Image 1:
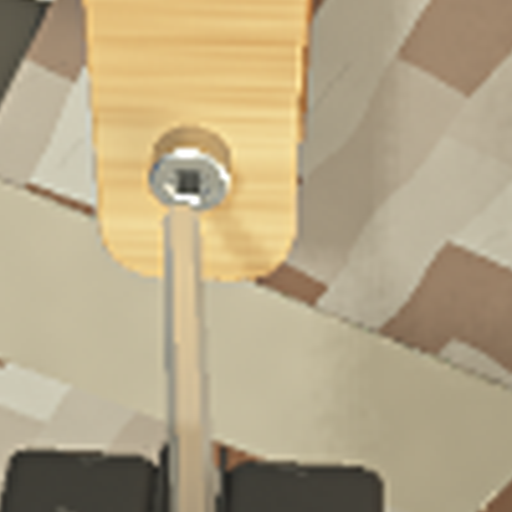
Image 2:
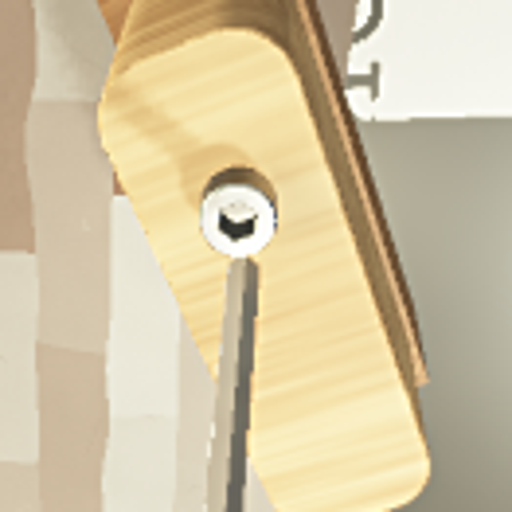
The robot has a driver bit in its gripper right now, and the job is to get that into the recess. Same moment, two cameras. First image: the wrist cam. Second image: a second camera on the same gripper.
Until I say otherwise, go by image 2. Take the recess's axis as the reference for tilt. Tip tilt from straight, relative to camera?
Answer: 11° toward the camera.
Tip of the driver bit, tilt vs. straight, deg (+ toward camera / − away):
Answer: 11°
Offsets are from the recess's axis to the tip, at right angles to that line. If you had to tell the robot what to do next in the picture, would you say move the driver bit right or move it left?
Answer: I'd say move it left.
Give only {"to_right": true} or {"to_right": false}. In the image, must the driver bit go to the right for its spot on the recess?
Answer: {"to_right": false}
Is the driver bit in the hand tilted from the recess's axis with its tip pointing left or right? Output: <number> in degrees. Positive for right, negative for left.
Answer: 1
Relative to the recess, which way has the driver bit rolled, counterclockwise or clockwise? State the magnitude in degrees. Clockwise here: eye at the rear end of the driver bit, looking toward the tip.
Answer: Hard to tell from this view: probably between 18° clockwise and 10° counterclockwise. A closer look or another angle would help.
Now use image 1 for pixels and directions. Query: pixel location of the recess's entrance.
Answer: x=188, y=184
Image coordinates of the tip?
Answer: x=181, y=218
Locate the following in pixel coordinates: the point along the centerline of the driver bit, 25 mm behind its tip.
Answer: x=185, y=334
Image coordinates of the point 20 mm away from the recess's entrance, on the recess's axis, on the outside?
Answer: x=175, y=290
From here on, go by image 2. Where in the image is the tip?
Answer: x=243, y=268
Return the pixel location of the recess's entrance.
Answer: x=238, y=222
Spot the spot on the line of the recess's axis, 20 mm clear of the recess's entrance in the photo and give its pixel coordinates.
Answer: x=234, y=297
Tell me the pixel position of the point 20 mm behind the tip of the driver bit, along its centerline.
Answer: x=234, y=379
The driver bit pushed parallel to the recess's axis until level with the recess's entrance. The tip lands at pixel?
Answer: x=244, y=235
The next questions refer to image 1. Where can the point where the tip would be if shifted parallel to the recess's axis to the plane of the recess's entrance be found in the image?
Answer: x=187, y=172
